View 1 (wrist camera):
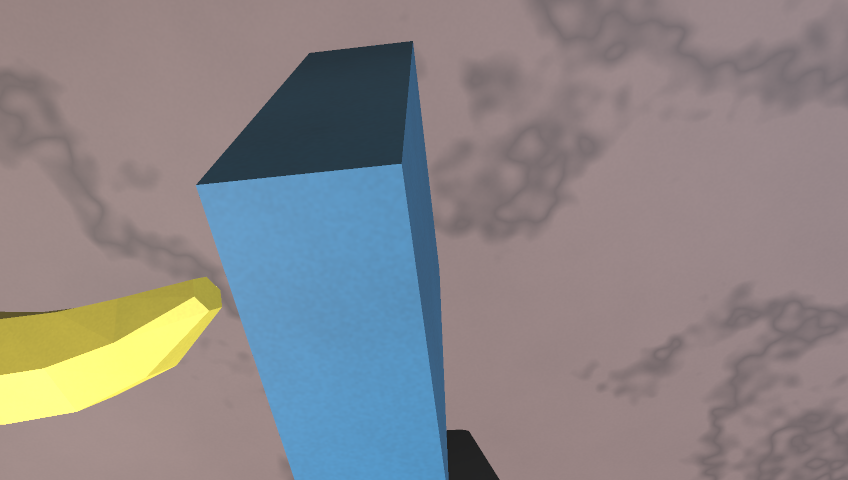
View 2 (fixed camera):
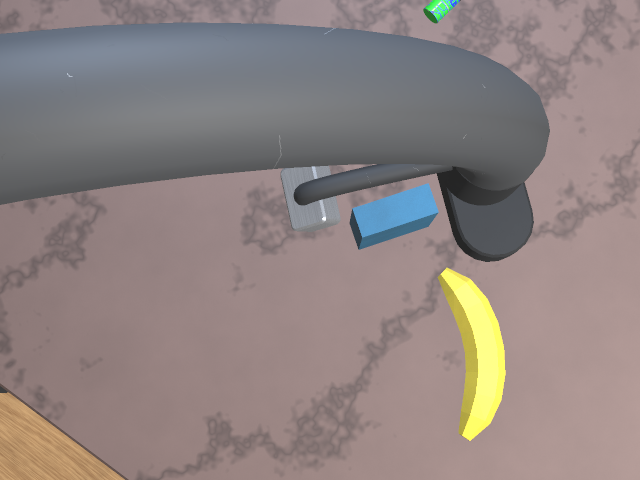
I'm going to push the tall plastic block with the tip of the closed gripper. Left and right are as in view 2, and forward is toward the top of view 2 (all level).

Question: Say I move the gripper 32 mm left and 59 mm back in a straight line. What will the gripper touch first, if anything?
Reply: The tall plastic block
